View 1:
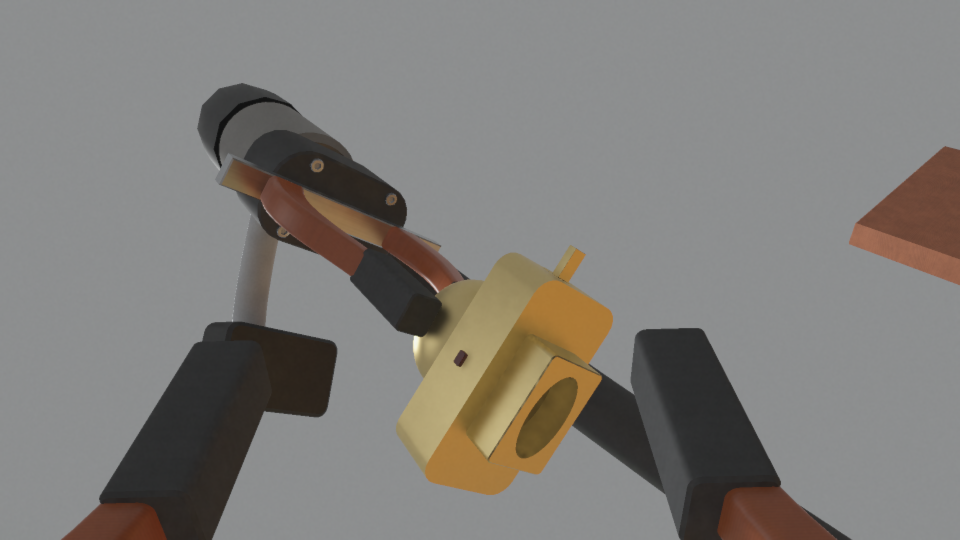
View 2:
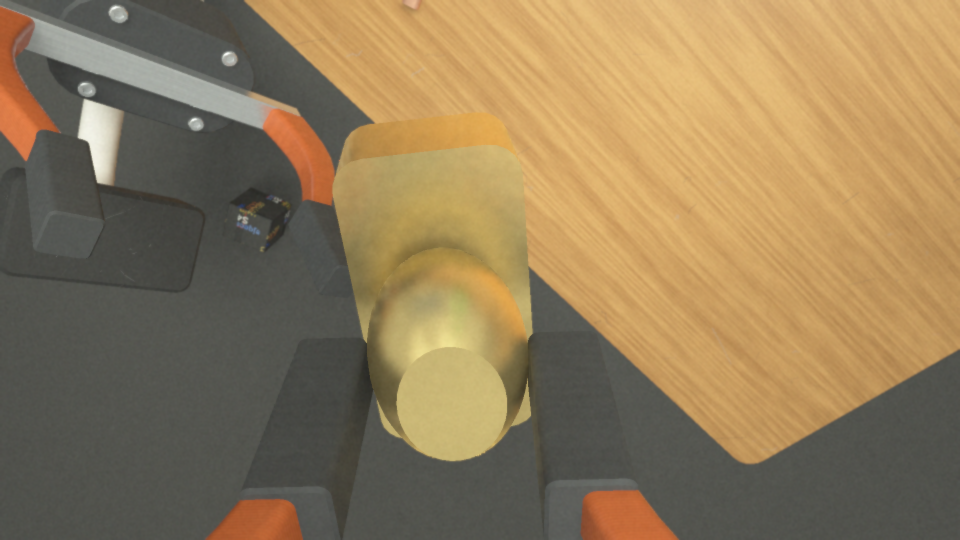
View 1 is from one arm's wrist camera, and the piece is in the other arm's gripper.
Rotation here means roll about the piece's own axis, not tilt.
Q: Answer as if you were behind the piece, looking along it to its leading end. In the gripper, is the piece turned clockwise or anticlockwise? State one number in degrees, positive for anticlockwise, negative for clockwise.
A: 3.3

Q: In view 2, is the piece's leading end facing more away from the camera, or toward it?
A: away
